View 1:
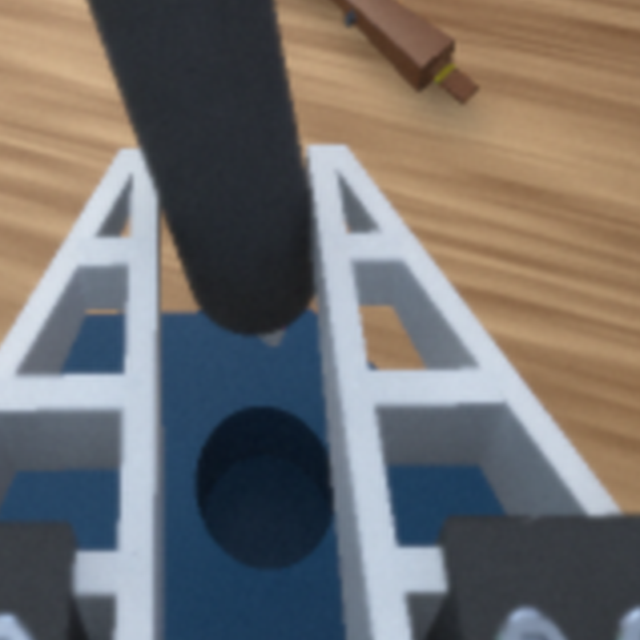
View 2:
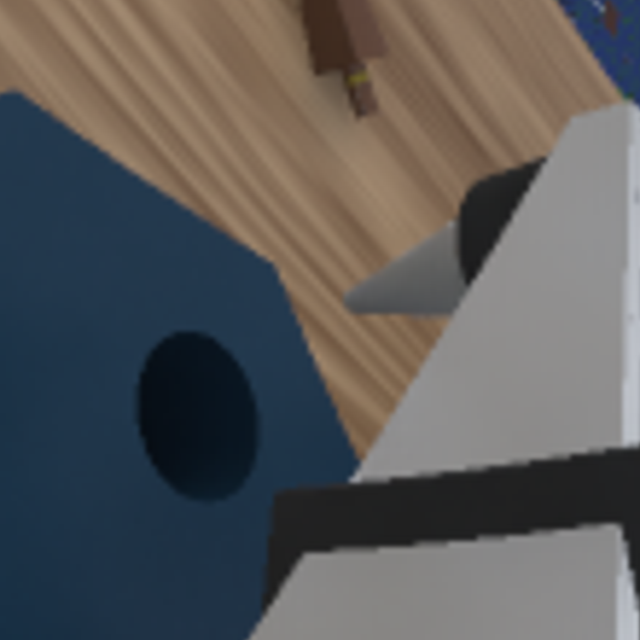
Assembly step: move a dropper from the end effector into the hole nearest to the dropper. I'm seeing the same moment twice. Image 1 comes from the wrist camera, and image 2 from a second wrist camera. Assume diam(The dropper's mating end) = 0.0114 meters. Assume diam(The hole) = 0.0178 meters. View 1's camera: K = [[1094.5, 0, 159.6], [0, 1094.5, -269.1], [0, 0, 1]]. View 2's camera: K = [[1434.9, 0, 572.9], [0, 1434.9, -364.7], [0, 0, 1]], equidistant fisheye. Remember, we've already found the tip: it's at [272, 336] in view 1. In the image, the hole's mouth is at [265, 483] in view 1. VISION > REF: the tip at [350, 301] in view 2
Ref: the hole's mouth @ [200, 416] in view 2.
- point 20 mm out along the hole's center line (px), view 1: [262, 426]
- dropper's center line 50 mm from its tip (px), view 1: [215, 121]
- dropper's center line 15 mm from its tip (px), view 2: [470, 268]
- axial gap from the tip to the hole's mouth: 16.2 mm
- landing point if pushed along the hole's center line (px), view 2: [227, 324]
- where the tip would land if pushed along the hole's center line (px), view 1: [274, 386]
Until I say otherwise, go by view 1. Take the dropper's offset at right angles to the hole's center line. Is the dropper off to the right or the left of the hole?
It's off to the right.
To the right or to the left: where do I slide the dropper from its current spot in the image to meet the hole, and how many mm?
To the left, 1.6 mm
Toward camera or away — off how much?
11.2 mm away from the camera.
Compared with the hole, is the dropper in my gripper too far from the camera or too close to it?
It's too far from the camera.
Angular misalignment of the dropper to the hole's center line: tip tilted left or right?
right
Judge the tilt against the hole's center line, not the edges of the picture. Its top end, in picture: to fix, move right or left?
right
